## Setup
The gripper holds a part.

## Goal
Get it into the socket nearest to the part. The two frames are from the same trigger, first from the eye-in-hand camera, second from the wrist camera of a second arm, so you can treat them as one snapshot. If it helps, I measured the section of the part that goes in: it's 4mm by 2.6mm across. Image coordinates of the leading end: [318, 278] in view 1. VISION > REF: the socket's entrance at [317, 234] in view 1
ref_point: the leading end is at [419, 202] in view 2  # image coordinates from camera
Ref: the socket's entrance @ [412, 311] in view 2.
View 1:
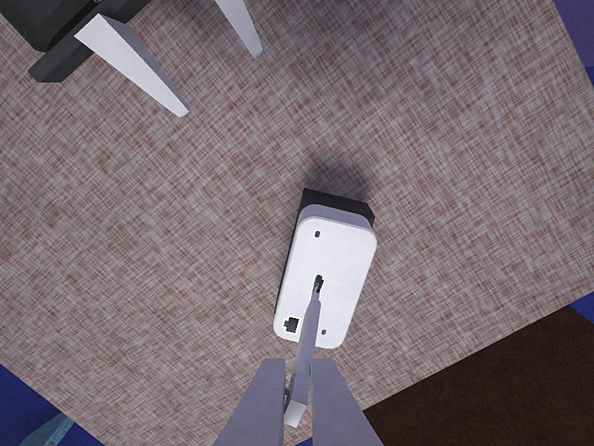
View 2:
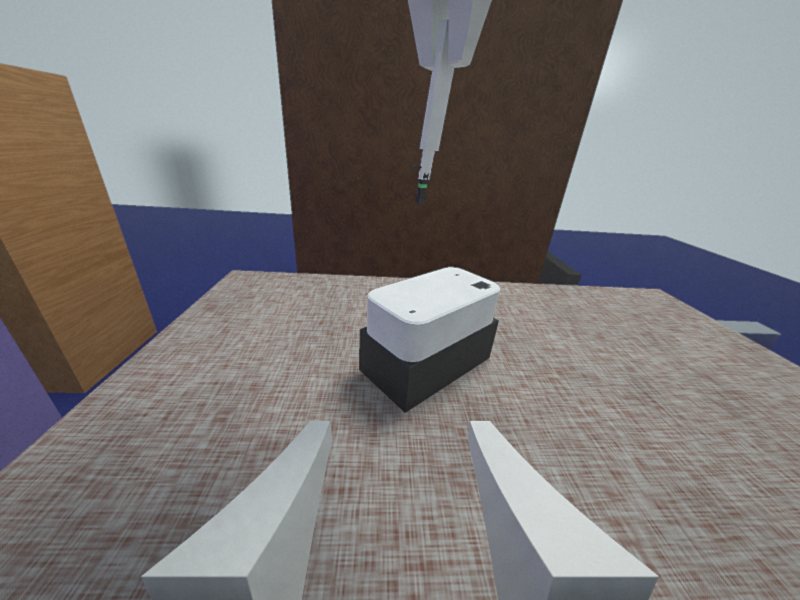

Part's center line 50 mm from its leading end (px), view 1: [302, 363]
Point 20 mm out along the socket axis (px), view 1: [317, 247]
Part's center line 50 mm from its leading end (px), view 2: [442, 76]
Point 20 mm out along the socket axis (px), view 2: [415, 280]
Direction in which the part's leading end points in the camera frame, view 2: [-0.15, 0.85, 0.51]
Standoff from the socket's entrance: 62.2 mm
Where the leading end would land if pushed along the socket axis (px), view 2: [409, 314]
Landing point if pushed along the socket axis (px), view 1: [317, 228]

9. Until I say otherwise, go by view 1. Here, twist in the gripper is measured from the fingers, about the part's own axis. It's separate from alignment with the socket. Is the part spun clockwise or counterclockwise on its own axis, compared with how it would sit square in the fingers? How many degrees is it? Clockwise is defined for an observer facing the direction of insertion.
Can't tell exactly from this view: somewhere between 37° clockwise and 1° counterclockwise. A closer look or another angle would help.

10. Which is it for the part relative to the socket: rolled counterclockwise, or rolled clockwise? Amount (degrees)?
Can't tell exactly from this view: probably between 39° clockwise and 1° clockwise. I'd look again from closer, or from another side.

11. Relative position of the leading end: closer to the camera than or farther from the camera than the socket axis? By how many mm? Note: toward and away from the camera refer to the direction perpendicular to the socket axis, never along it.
Closer, 3.8 mm

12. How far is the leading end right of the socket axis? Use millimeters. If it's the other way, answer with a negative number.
-0.1

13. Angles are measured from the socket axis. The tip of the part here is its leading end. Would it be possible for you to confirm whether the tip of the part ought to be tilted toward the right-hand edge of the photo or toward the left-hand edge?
It ought to be tilted toward the left-hand edge.
